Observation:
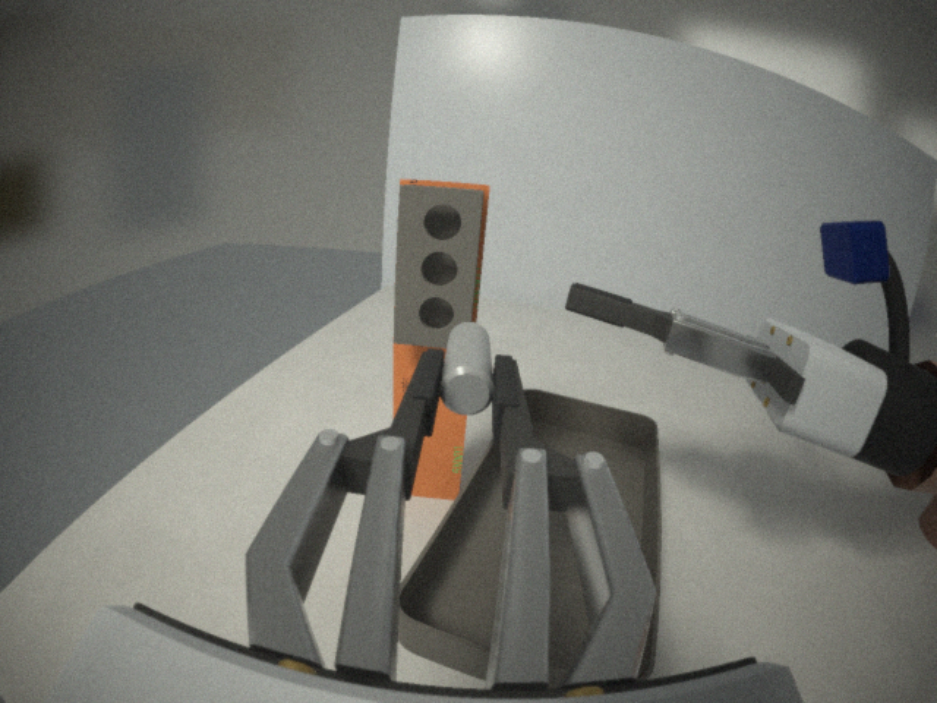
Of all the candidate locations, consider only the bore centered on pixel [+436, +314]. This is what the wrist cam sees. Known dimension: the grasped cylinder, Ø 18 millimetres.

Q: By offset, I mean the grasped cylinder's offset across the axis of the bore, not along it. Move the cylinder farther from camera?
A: Yes

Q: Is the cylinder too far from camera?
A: No

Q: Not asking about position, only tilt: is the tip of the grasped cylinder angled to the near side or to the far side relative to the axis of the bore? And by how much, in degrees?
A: 2° to the far side

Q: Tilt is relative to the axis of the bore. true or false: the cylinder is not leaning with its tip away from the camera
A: false
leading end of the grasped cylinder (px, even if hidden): (469, 340)
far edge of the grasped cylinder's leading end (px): (465, 355)
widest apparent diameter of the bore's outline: 35 px
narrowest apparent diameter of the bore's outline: 33 px
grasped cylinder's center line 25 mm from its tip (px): (468, 362)
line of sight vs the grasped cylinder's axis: 20°
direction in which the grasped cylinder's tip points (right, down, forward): [0.02, -0.36, 0.93]
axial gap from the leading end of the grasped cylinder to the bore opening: 37.1 mm
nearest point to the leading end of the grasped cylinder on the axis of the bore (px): (427, 340)
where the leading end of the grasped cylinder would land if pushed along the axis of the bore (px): (471, 313)
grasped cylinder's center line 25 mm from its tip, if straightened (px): (467, 364)
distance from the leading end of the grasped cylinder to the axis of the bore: 18.3 mm
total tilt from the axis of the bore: 2°
